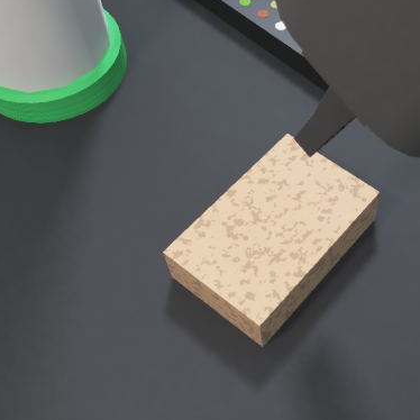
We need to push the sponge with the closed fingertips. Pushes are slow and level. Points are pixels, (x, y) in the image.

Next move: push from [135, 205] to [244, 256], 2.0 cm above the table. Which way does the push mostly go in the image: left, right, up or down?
right

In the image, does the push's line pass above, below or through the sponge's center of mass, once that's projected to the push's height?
Below it

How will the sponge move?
It slides, and turns counterclockwise by about 25° (seen from above).
